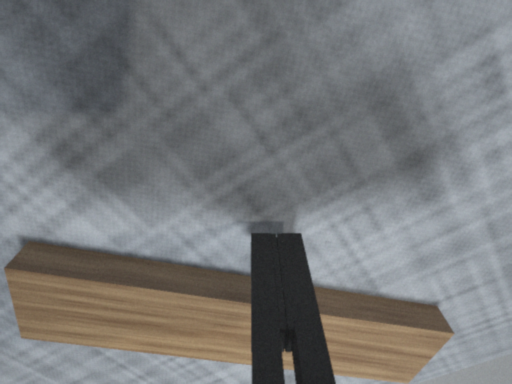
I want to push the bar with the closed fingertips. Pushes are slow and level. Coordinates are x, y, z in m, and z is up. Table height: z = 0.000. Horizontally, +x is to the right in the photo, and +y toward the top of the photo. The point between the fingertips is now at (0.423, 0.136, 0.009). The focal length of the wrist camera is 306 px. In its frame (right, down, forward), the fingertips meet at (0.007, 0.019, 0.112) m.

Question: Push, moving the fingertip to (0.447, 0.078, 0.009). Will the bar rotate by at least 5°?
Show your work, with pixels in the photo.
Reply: The push goes from (275, 244) to (322, 338).
In the photo, it goes mostly down.
The center of mass is at (241, 321).
The push's line passes right of the center of mass.
Pushing down, right of the center of mass, turns it clockwise.
Answer: Yes
